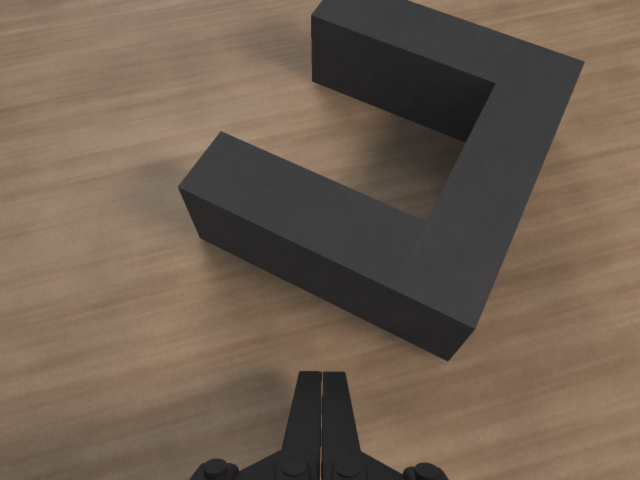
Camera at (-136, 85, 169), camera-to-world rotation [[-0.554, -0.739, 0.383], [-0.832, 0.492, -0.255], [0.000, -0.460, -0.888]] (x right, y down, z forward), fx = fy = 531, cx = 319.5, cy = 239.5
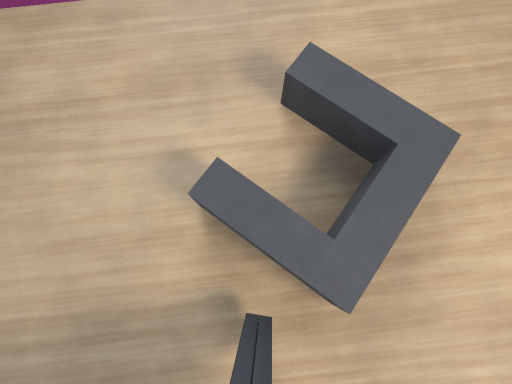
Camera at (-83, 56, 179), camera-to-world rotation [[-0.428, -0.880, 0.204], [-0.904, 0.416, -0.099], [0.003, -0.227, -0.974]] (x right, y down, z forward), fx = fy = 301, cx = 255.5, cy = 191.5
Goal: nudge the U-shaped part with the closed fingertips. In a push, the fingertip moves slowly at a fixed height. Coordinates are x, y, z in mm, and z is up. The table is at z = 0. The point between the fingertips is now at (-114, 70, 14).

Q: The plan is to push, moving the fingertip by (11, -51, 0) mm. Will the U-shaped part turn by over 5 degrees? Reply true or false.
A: true

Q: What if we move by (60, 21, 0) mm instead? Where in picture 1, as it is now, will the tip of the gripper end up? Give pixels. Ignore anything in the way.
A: (160, 282)
